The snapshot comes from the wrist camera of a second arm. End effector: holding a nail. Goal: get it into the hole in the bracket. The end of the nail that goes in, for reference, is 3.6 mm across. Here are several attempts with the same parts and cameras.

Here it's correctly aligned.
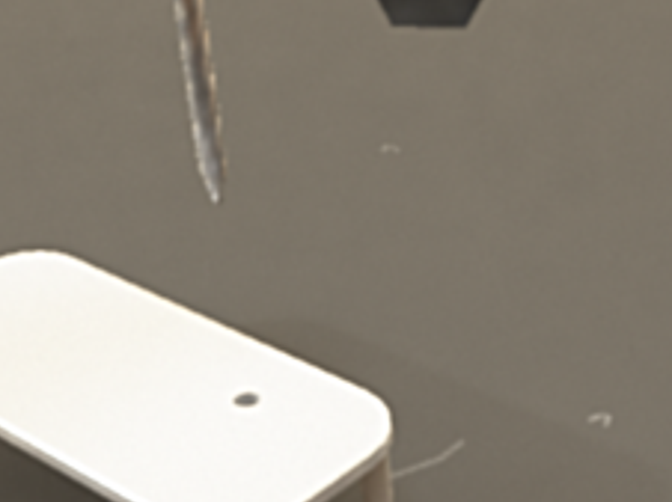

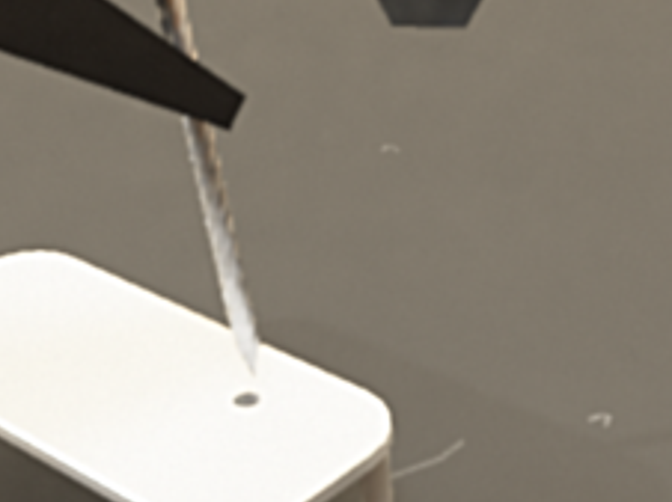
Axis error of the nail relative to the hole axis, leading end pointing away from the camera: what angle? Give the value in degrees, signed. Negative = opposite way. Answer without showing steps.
0.8

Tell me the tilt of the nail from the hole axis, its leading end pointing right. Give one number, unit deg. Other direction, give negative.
3.9
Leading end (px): (254, 376)
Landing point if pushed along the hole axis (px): (256, 389)

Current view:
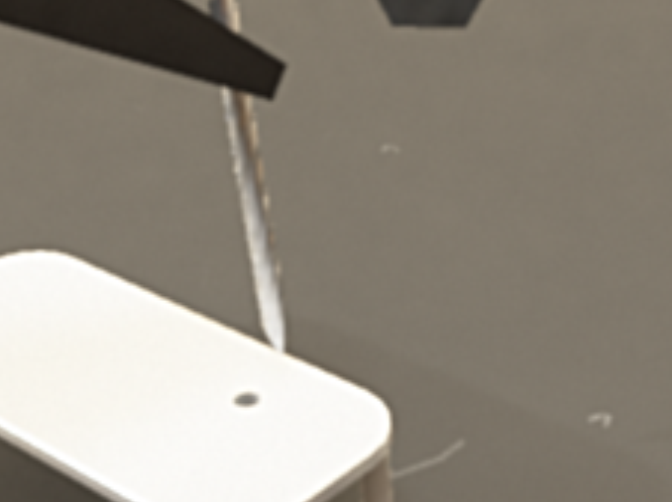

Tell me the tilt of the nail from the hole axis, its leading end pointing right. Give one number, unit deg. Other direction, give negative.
2.0
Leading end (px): (280, 355)
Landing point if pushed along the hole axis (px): (284, 384)

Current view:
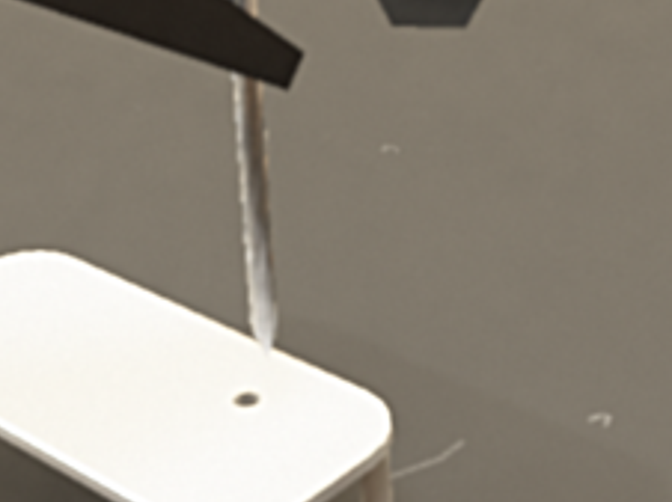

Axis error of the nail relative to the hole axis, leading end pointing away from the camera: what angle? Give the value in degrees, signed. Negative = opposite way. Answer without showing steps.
1.3

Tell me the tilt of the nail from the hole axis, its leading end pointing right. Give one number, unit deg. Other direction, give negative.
-3.1
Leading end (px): (266, 356)
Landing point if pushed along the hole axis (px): (275, 421)

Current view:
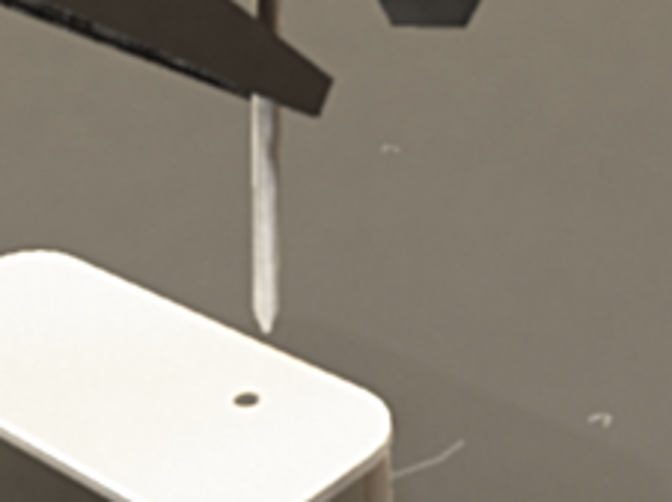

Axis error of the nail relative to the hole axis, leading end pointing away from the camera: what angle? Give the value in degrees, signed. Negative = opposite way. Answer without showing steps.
16.5

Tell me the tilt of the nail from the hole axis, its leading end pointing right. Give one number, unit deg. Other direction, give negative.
-5.0
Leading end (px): (266, 331)
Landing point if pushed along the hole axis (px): (272, 381)

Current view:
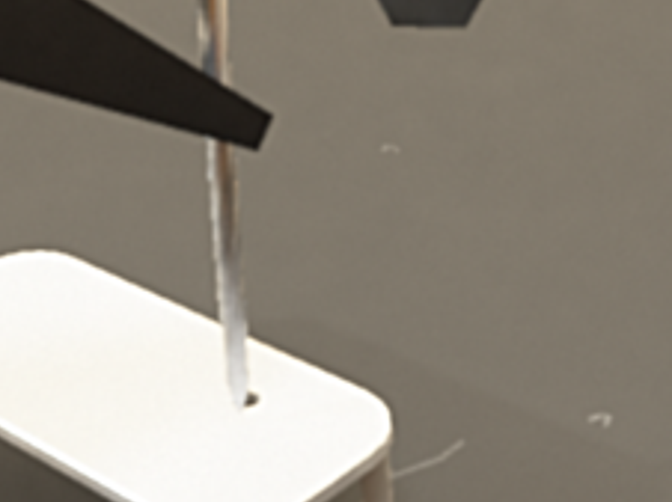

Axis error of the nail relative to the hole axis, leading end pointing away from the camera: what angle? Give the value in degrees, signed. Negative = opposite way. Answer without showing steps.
-3.6

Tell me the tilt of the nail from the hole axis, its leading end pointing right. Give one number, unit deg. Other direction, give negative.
-3.9
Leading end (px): (239, 412)
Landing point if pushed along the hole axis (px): (241, 423)

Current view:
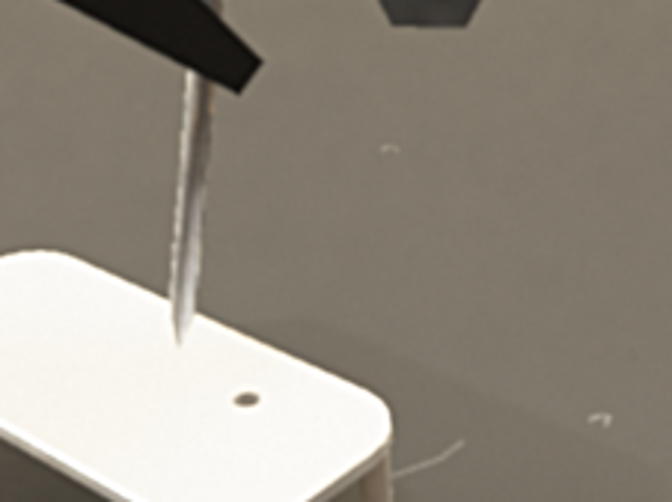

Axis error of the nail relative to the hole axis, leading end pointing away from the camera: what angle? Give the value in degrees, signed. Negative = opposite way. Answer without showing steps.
4.4

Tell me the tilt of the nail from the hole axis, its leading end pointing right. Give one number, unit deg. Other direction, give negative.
-12.0
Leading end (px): (179, 348)
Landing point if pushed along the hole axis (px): (192, 427)
